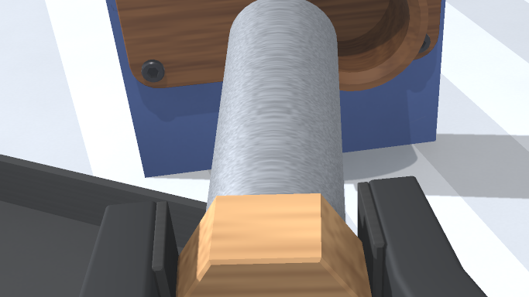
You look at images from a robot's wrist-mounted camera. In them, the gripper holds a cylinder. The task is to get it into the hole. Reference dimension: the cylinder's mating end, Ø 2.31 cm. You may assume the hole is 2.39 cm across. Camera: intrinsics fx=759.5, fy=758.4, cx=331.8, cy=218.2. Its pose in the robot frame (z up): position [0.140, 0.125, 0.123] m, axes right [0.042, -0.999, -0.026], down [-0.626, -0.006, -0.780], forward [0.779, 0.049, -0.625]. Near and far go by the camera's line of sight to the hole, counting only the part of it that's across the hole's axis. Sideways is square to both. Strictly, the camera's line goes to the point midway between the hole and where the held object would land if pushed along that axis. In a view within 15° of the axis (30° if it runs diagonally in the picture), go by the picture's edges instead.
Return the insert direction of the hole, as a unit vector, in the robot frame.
[0.97, 0.23, 0.00]
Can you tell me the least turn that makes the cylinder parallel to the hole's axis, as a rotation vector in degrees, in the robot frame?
[-2, 7, 9]
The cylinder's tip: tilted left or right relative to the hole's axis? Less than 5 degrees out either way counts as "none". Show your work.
Tip at [283, 44]
50 mm back along its center line: [276, 210]
If it were straight, that would be at [324, 177]
The difference has a component of 59.0 px left
At about 6.01 px/mm, that's 59.0 / 6.01 = 9.8 mm
Its back end leans asin(9.8 / 50) = 11° that way, so its tip points right
Final answer: right
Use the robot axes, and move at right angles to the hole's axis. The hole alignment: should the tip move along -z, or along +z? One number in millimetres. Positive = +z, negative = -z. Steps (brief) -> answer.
Move right ≈ 16.5 mm, along [0.21, -0.92, 0.32]
Move farther from the camera ≈ 4.6 mm, along [0.07, -0.31, -0.95]
z: 16.5 × 0.32 + 4.6 × -0.95 = 0.9 mm
Final answer: 0.9
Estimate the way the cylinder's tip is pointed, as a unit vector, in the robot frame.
[0.99, 0.06, 0.13]
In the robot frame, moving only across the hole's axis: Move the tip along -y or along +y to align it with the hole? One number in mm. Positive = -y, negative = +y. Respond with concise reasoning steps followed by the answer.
Move right ≈ 16.5 mm, along [0.21, -0.92, 0.32]
Move farther from the camera ≈ 4.6 mm, along [0.07, -0.31, -0.95]
y: 16.5 × -0.92 + 4.6 × -0.31 = -16.6 mm
Final answer: 16.6
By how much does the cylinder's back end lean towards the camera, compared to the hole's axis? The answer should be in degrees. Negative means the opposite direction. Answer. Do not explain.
-4
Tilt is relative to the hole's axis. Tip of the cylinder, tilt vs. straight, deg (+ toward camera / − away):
4°
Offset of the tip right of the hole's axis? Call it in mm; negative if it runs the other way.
-16.5
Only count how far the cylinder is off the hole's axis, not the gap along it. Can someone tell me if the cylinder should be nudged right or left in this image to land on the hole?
It should be nudged right.
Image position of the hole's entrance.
[359, 27]
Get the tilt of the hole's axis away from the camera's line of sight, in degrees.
27
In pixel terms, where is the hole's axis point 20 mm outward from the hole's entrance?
[380, 69]
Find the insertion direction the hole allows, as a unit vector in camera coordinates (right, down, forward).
[-0.18, -0.61, 0.77]
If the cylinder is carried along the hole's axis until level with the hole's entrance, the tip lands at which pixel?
[281, 39]
